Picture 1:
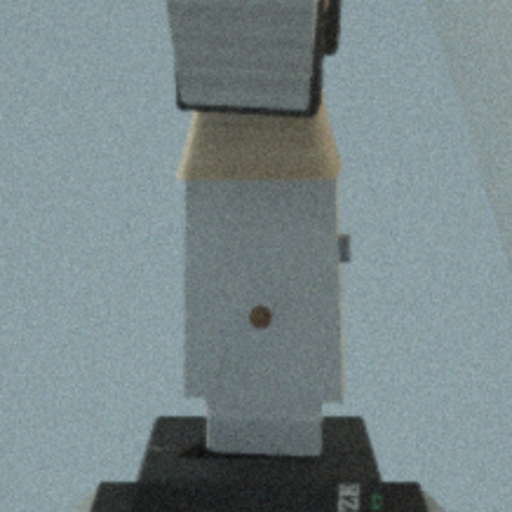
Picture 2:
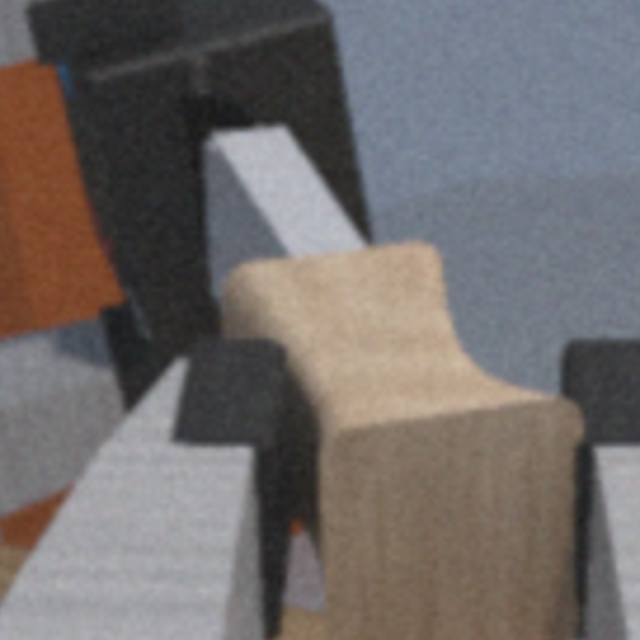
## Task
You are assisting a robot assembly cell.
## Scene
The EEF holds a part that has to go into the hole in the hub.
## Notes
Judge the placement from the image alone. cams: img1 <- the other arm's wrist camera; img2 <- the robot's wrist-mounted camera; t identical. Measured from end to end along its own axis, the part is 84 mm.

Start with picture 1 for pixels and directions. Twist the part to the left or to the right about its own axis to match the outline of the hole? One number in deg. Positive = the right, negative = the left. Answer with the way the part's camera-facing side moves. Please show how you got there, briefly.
Across its leading end, its midline runs from (214, 443) to (319, 448)
Matched to the hole, that would run from (213, 446) to (319, 445)
So it's rolled about 9° to the left
Final answer: 9
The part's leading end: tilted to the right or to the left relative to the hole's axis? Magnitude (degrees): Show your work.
Leading end at (266, 446)
50 mm back along its center line: (262, 157)
If it were straight, that would be at (267, 157)
The difference has a component of 4.5 px to the left
At about 6.25 px/mm, that's 4.5 / 6.25 = 0.7 mm
Its tail end leans asin(0.7 / 50) = 1° that way, so its leading end points to the right
Final answer: right, 1°
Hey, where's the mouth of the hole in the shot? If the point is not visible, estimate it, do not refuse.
(235, 447)
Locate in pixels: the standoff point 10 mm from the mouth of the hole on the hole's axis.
(234, 393)
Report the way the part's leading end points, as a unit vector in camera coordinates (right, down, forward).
[0.01, 0.94, 0.33]
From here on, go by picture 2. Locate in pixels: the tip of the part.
(235, 213)
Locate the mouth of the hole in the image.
(227, 171)
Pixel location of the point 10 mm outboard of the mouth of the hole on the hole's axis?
(245, 198)
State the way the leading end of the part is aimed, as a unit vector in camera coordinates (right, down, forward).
[-0.32, -0.31, 0.90]
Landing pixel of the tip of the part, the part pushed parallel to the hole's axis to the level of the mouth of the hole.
(235, 213)
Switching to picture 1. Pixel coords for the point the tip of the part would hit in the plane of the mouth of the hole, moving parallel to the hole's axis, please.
(266, 447)
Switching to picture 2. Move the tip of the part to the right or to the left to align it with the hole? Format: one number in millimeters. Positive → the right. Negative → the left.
-0.7
